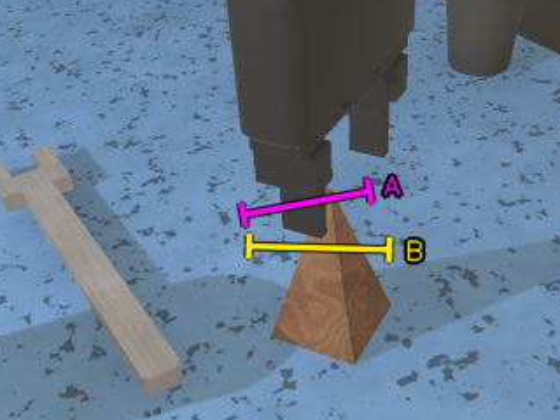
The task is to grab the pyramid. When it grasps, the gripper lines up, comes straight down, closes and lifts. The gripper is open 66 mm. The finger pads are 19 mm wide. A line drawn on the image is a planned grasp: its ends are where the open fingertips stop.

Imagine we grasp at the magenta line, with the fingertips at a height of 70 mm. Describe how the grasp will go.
A finger catches its edge, and pushes it aside.
